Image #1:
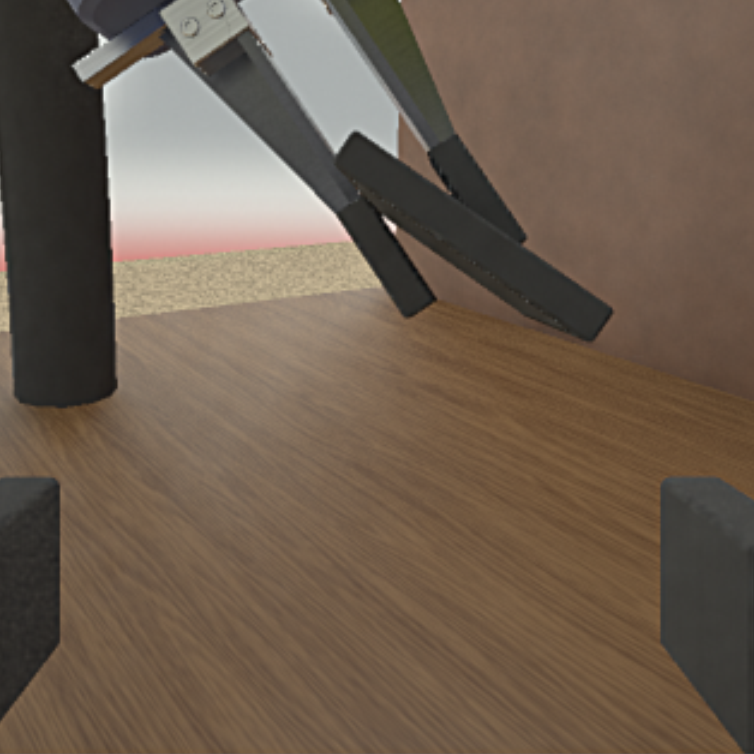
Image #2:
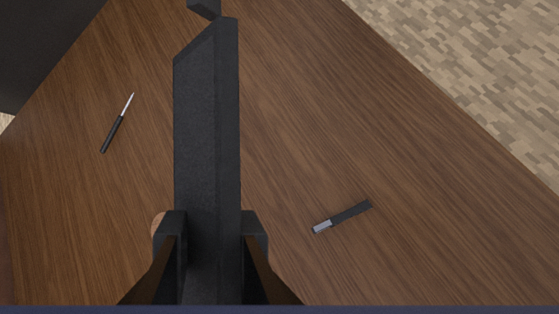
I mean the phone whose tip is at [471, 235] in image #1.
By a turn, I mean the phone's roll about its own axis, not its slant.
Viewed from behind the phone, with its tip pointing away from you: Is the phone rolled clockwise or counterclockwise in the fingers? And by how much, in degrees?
21 deg clockwise
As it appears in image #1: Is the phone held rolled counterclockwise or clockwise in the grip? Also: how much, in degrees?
21 deg counterclockwise
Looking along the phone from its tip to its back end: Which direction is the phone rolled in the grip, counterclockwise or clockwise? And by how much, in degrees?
21 deg counterclockwise
